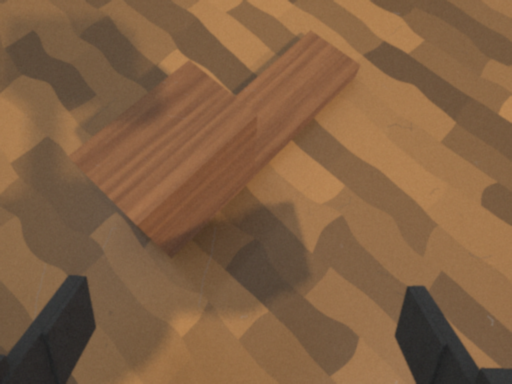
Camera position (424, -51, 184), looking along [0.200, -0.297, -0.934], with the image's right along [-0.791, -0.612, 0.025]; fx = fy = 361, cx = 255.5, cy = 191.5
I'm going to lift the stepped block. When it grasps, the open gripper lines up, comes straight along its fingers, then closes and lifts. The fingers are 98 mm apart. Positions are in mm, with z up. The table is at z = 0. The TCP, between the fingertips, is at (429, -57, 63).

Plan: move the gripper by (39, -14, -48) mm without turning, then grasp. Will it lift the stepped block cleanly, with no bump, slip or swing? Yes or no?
No

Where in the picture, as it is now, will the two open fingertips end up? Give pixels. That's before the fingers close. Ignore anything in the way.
(96, 232) and (302, 238)

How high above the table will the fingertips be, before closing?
15 mm

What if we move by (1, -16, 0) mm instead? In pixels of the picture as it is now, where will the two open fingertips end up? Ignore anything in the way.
(126, 259) and (421, 269)

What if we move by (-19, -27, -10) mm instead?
(199, 276) and (473, 284)

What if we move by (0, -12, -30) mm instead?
(144, 282) and (385, 289)
